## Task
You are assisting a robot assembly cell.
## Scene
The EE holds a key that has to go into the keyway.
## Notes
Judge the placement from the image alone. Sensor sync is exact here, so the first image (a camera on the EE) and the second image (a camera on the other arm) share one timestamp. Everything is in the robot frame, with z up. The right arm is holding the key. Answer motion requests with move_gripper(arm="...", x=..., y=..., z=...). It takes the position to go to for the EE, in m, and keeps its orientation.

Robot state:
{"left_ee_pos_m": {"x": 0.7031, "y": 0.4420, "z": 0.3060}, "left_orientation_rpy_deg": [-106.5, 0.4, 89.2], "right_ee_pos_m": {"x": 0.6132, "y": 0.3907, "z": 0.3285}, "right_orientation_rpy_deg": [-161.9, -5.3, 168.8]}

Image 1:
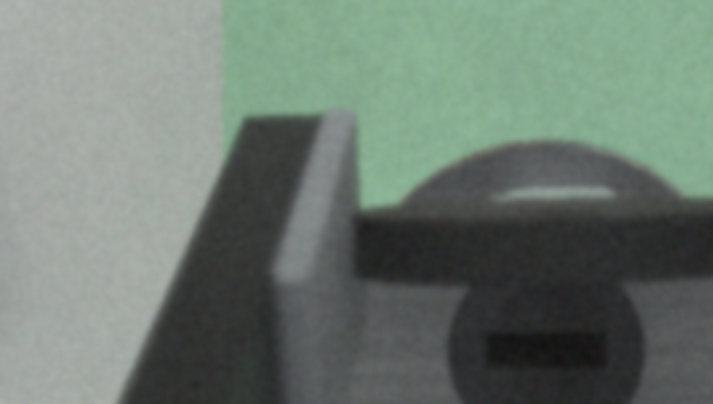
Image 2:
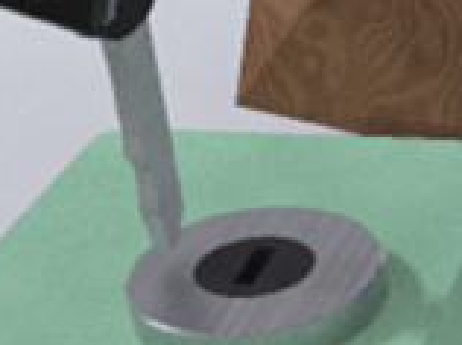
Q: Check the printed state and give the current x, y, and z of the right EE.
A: {"x": 0.6132, "y": 0.3907, "z": 0.3285}
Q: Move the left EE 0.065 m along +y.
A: move_gripper(arm="left", x=0.7031, y=0.5070, z=0.3060)
